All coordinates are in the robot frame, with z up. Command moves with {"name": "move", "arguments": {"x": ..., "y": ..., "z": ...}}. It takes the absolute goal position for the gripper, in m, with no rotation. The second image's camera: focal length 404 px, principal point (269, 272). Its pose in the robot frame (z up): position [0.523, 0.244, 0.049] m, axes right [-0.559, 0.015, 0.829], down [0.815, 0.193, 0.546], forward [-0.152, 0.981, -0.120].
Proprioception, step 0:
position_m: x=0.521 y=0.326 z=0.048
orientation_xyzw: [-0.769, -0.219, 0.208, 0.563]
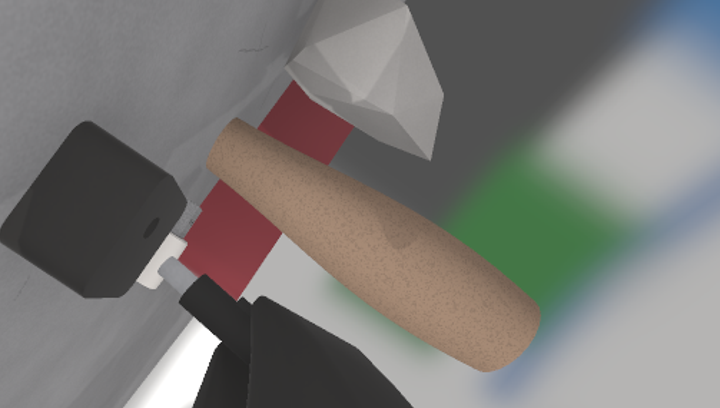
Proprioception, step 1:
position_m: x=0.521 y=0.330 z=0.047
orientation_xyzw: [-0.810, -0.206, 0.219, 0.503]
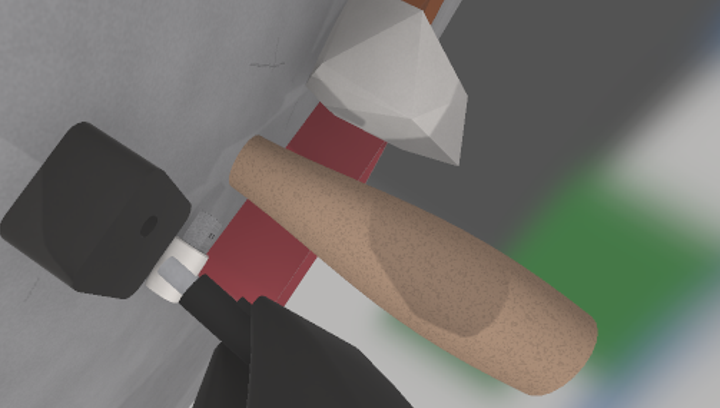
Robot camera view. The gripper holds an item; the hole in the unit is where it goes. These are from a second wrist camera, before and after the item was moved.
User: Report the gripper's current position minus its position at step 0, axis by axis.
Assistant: x=0.000 y=0.004 z=-0.001

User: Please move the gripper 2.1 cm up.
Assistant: {"name": "move", "arguments": {"x": 0.521, "y": 0.330, "z": 0.068}}

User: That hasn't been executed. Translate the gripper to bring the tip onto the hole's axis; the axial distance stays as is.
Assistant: {"name": "move", "arguments": {"x": 0.517, "y": 0.324, "z": 0.047}}
